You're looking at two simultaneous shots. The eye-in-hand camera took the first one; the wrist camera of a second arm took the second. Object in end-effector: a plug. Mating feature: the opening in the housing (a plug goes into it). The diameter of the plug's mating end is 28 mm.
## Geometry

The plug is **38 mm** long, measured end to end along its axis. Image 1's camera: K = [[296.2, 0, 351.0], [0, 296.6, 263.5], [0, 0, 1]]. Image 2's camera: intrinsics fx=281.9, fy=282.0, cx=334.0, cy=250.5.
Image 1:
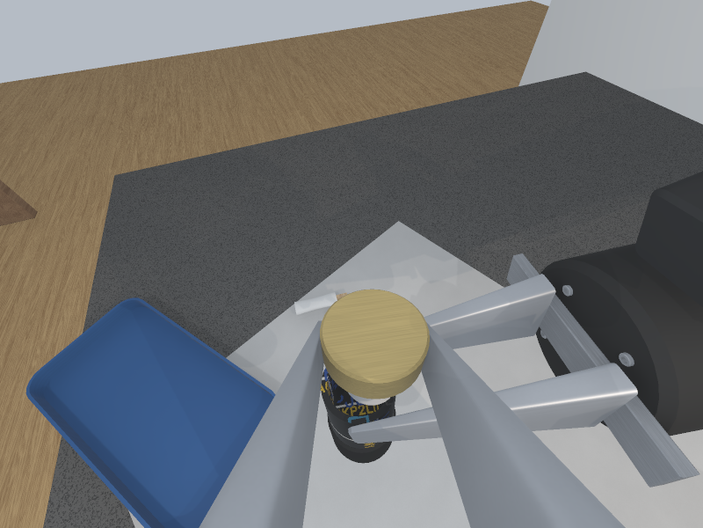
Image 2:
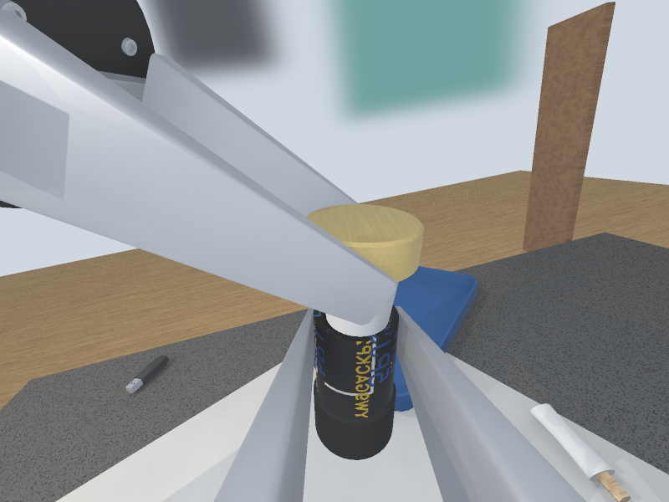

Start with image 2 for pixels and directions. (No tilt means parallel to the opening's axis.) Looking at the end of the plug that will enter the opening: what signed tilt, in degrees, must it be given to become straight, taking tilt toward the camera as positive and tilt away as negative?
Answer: 3.1°
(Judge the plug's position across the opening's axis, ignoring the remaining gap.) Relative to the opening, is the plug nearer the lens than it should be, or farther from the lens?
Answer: Nearer
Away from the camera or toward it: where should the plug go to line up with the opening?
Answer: Away from it
